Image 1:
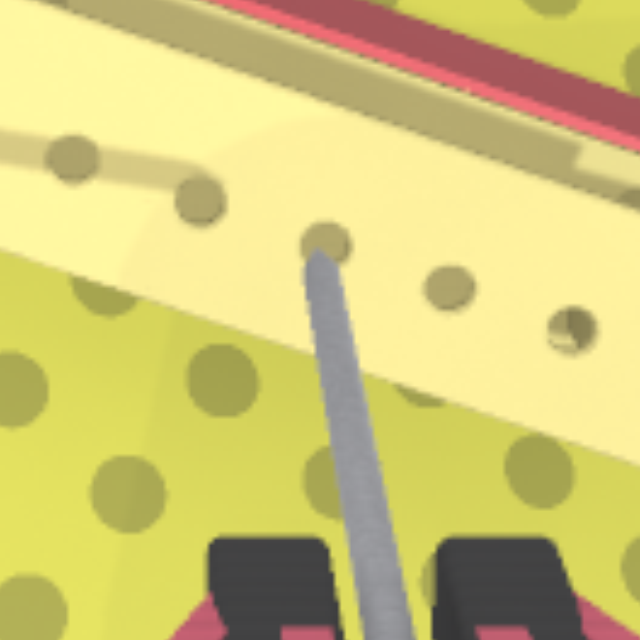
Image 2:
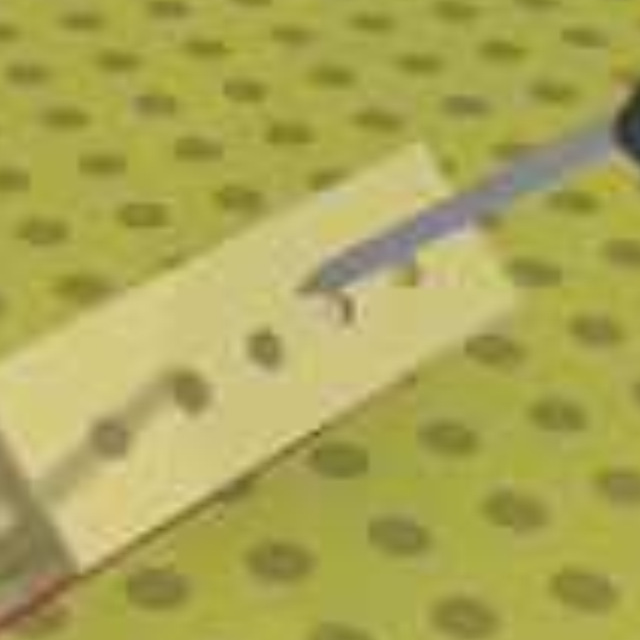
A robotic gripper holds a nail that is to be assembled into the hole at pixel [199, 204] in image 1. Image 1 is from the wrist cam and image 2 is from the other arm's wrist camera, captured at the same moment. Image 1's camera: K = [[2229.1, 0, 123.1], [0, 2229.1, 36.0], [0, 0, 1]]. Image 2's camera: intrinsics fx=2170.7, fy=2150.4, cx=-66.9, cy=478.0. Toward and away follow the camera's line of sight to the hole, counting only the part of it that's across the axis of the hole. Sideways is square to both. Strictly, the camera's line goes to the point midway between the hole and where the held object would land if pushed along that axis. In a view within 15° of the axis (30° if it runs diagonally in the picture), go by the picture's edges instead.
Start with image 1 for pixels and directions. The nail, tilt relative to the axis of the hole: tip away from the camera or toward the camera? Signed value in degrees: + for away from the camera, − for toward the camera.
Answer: -4
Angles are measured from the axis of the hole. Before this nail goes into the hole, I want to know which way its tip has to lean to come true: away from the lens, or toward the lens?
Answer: Away from the lens
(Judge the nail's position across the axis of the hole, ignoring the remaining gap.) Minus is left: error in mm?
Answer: 10 mm
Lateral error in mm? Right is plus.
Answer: 10 mm
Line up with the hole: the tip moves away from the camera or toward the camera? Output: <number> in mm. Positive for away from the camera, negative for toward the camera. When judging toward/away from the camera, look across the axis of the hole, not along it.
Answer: -2
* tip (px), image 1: (316, 250)
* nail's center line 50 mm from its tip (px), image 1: (375, 560)
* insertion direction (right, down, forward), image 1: [0.00, -0.26, 0.97]
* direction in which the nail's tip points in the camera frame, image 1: [0.00, -0.32, 0.95]
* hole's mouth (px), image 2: (192, 391)
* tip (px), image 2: (295, 295)
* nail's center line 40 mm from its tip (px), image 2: (568, 152)
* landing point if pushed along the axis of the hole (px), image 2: (234, 335)
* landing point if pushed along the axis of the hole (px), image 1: (306, 206)
